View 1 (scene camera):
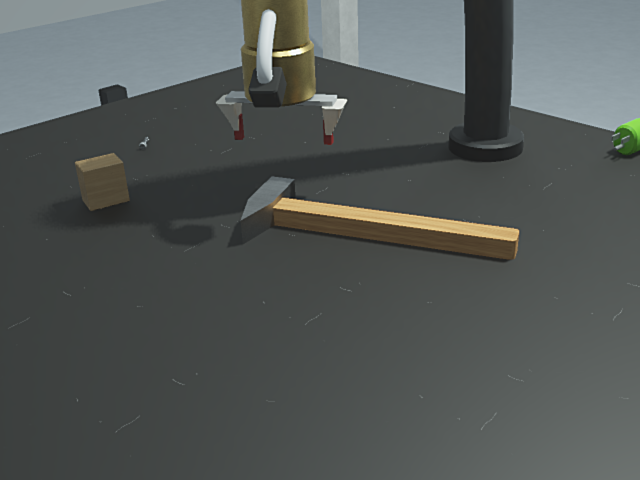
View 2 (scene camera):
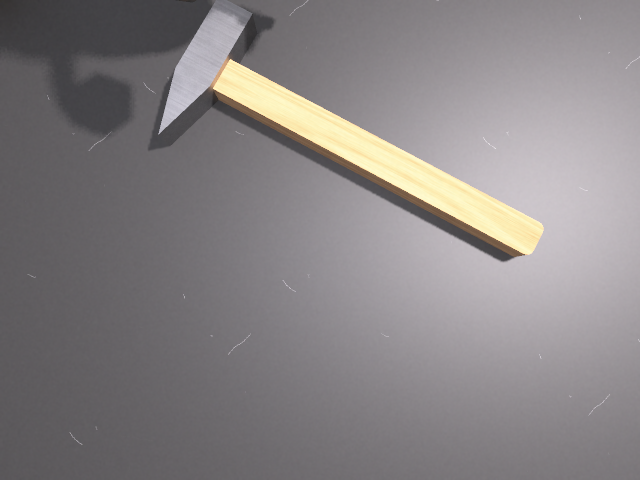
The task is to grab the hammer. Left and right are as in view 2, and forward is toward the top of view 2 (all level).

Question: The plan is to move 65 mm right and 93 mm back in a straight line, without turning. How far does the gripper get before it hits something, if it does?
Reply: All the way
